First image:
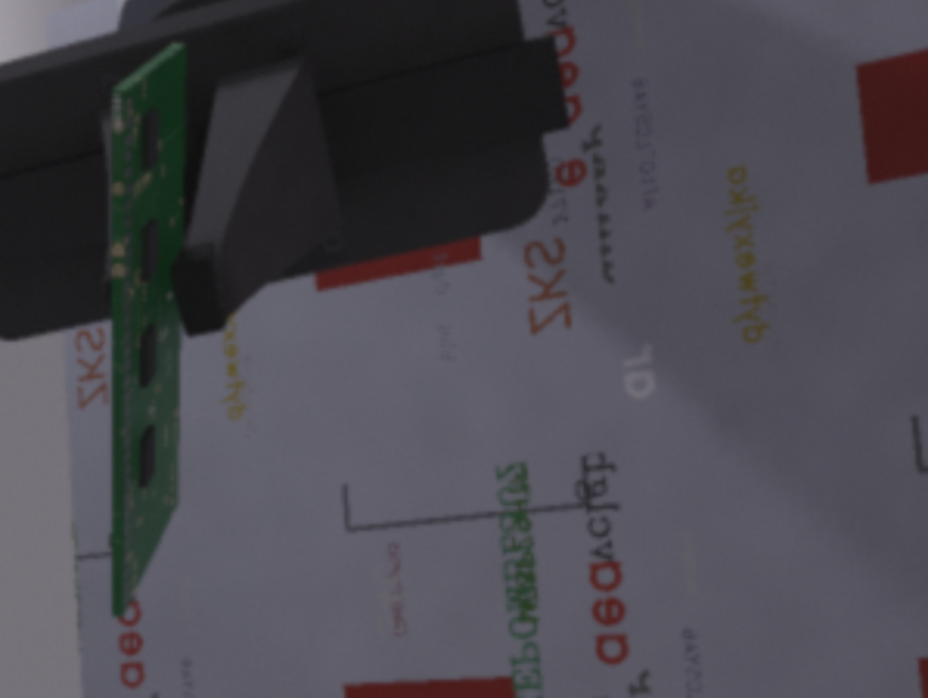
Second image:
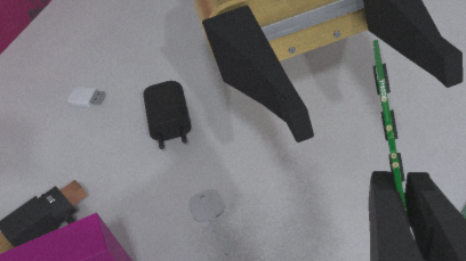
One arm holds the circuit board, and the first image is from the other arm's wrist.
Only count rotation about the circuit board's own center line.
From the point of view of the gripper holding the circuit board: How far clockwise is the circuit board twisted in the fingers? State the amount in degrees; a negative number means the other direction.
-15

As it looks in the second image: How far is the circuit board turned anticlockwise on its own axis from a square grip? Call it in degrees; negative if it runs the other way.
15

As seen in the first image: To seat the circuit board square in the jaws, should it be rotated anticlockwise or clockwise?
anticlockwise
